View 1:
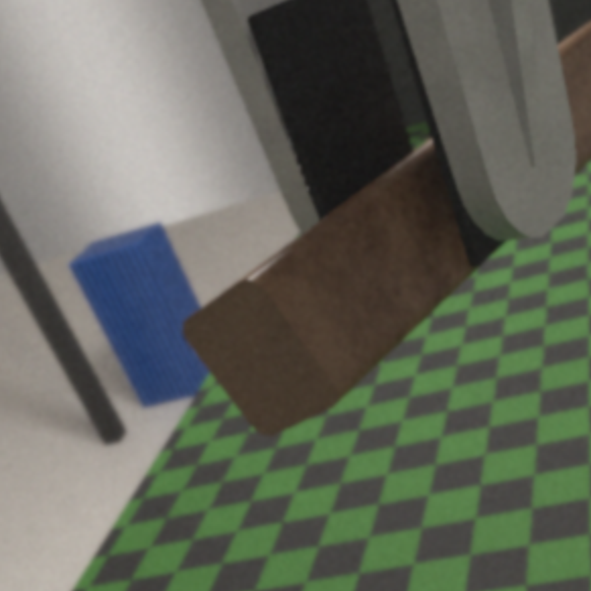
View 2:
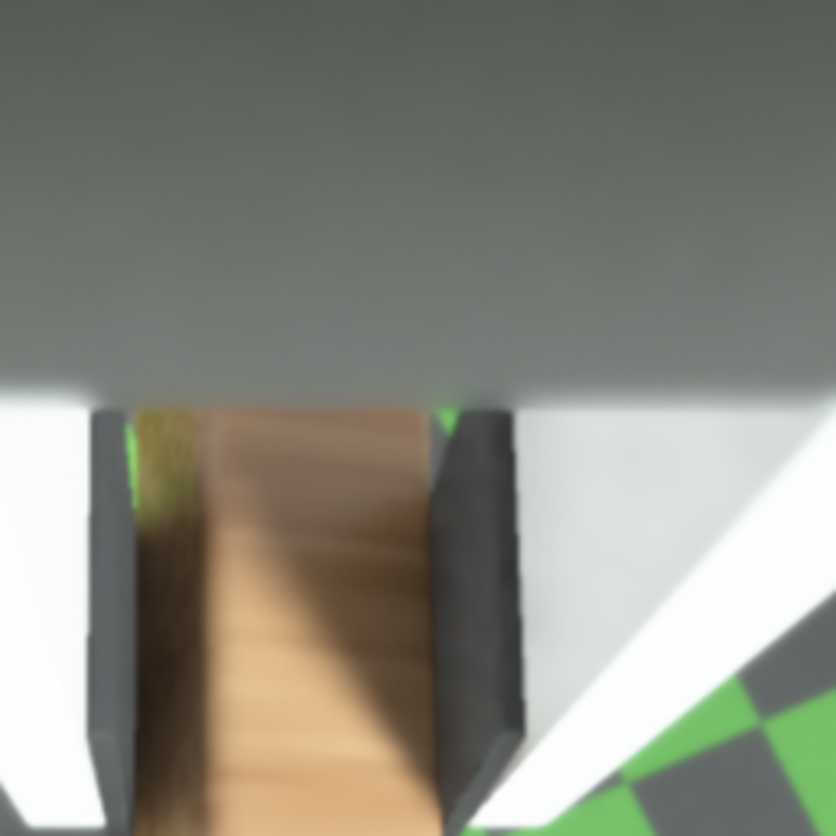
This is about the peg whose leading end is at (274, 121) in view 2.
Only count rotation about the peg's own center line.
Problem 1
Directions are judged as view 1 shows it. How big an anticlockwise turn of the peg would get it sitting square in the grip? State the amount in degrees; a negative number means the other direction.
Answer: -21
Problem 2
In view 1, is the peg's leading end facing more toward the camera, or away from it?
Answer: toward
